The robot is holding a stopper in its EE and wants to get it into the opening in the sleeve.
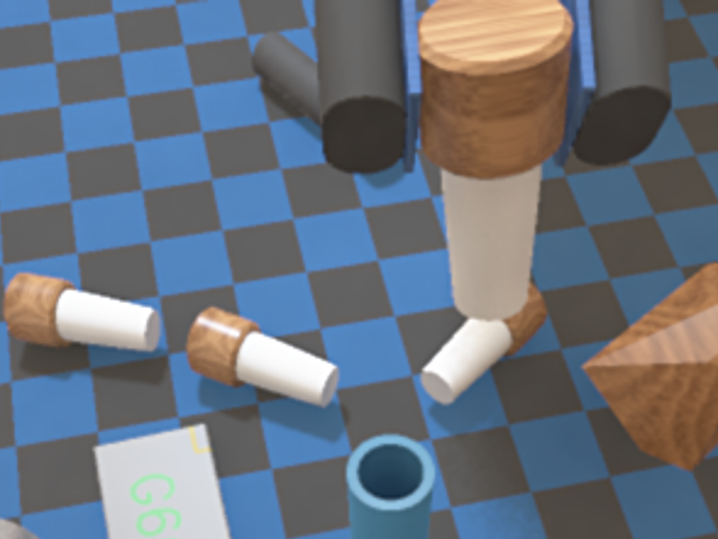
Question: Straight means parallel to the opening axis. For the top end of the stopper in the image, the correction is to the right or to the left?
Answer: right
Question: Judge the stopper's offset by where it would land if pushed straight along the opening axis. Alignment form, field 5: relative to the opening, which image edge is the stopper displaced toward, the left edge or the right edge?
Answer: Right edge
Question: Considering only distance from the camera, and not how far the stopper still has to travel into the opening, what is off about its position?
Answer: It is too far from the camera
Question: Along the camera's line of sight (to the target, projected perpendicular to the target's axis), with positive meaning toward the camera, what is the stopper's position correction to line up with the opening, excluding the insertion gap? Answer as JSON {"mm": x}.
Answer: {"mm": 2.4}
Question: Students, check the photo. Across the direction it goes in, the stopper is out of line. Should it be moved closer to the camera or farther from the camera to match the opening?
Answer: Closer
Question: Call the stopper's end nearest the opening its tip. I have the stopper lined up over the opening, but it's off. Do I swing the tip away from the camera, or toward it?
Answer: Away from the camera.
